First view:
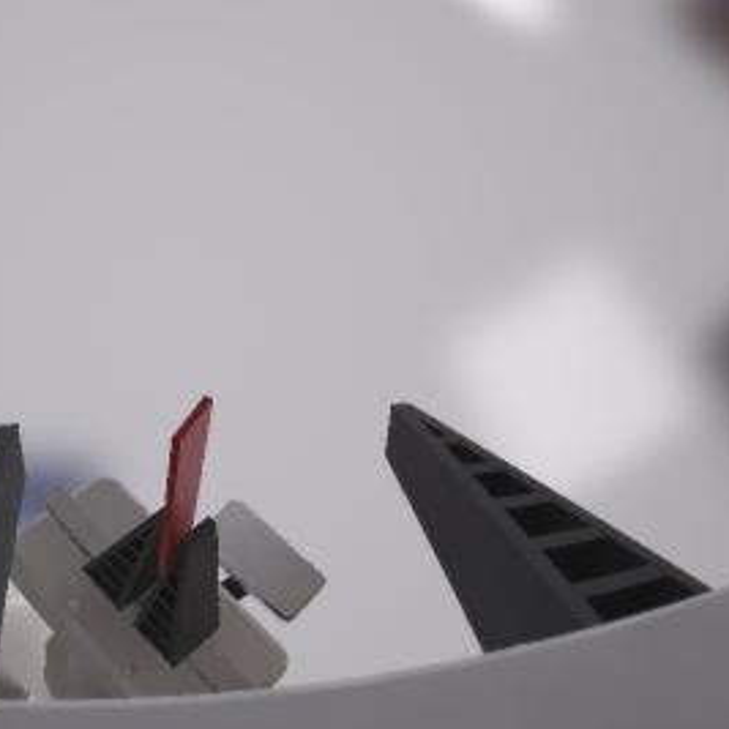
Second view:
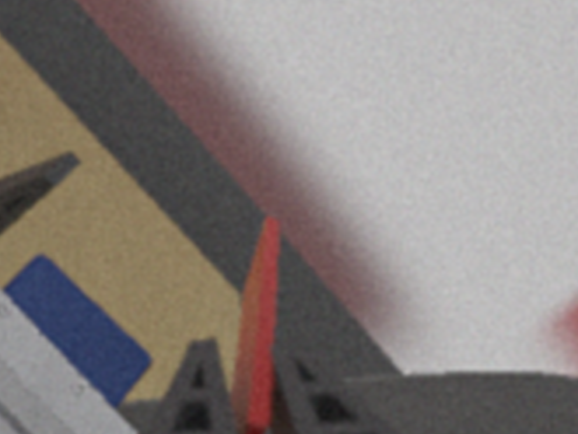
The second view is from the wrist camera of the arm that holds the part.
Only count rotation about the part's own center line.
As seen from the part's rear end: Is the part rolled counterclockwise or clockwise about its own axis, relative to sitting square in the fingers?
clockwise

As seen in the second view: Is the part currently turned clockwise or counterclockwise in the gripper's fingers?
clockwise

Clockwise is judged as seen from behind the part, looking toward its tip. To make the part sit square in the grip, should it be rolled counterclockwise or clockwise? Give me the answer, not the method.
counterclockwise
